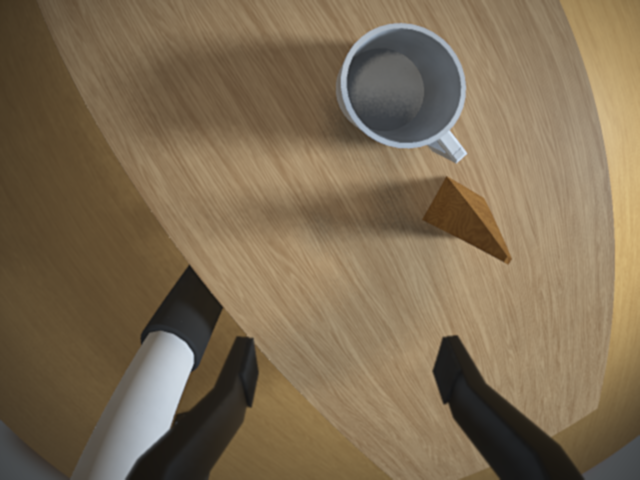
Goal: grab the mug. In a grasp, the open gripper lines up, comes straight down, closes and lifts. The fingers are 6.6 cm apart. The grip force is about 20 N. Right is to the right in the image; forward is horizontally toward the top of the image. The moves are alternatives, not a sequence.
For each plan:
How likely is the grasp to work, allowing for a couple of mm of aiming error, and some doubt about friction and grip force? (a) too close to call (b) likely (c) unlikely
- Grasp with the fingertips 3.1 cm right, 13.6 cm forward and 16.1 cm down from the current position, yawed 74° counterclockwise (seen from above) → b
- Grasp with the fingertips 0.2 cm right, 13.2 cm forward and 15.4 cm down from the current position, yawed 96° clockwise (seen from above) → c
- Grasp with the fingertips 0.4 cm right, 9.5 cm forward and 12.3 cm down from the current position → c
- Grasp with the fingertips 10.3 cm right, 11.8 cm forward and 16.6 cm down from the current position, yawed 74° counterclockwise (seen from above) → c
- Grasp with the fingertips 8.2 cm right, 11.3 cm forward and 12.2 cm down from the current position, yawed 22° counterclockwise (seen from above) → c
